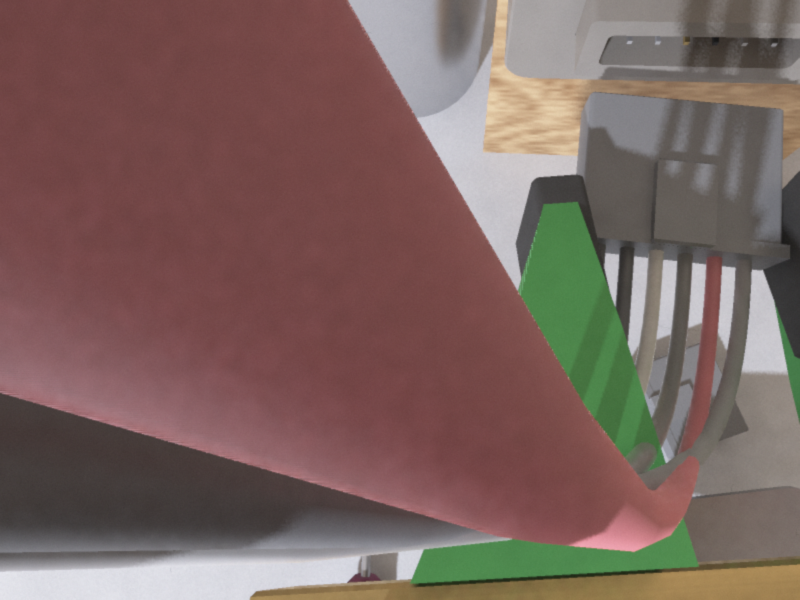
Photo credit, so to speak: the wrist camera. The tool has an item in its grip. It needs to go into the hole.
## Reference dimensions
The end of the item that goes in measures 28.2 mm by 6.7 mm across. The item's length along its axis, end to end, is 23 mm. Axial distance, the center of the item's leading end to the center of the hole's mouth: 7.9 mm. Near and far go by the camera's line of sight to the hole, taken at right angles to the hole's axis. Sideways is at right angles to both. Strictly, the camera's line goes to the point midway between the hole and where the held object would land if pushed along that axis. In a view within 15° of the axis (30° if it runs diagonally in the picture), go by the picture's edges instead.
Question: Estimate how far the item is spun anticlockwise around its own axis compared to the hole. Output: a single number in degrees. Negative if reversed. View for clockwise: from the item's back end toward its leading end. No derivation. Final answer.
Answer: -2.6

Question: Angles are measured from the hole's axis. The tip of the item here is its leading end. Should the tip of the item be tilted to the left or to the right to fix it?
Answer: The tip should be tilted to the left.

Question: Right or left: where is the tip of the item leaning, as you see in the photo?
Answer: right

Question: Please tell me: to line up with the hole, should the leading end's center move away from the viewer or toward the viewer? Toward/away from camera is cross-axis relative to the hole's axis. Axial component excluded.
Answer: toward

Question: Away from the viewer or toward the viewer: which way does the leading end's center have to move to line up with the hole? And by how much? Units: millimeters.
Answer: toward, 2.1 mm
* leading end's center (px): (678, 110)
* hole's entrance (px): (700, 52)
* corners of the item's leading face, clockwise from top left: (591, 90), (785, 107), (760, 129), (580, 112)
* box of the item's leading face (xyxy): [580, 90, 785, 129]
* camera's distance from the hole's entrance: 10.5 cm
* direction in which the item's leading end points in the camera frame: [0.13, -0.98, 0.17]
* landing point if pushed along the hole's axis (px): (678, 64)
